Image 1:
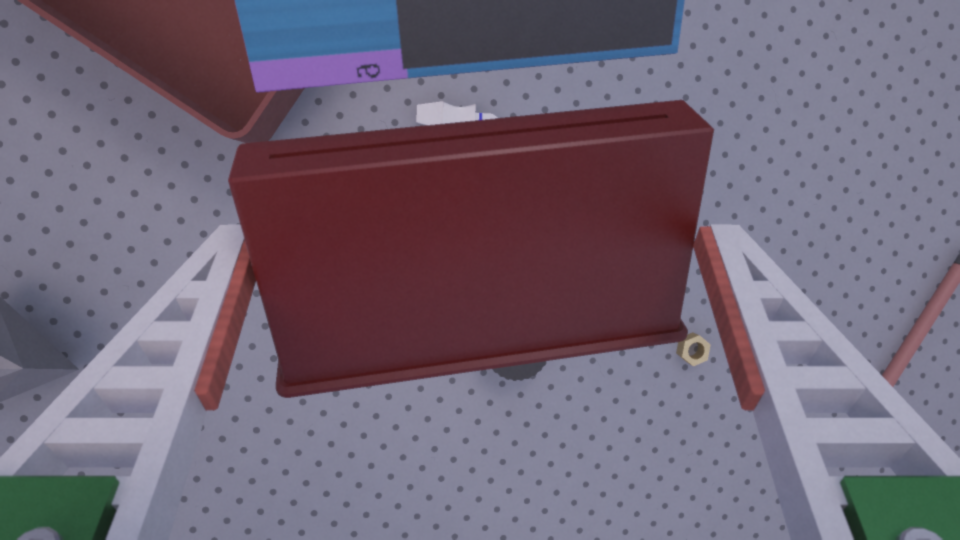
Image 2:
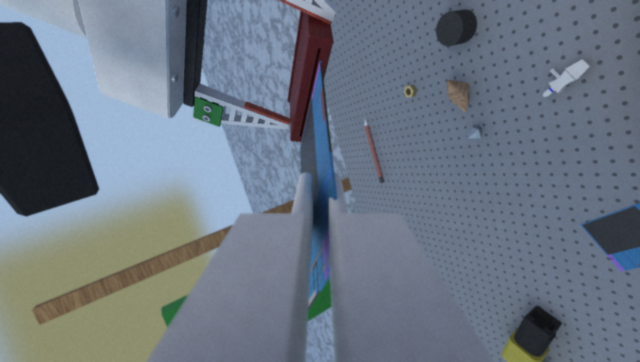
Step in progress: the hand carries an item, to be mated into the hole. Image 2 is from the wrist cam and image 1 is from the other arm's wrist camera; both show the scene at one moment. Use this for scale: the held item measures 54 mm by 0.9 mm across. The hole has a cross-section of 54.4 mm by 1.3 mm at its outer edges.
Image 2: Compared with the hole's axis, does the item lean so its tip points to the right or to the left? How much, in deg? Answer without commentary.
0 degrees

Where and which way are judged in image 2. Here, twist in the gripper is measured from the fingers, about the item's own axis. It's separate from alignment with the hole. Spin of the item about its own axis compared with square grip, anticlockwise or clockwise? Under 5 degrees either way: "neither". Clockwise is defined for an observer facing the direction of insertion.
Clockwise

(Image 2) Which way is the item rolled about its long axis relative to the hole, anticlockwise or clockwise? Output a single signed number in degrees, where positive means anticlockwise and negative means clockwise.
0
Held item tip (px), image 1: (473, 71)
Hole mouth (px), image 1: (475, 135)
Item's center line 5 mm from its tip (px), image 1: (472, 32)
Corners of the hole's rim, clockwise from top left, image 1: (278, 153), (658, 114), (662, 118), (277, 158)
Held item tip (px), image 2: (309, 110)
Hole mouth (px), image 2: (308, 98)
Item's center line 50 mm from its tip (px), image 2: (314, 196)
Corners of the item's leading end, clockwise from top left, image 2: (318, 63), (320, 63), (301, 146), (300, 146)
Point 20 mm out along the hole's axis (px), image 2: (310, 126)
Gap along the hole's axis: 9 mm
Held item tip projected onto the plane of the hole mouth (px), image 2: (308, 98)
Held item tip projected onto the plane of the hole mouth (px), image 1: (476, 135)
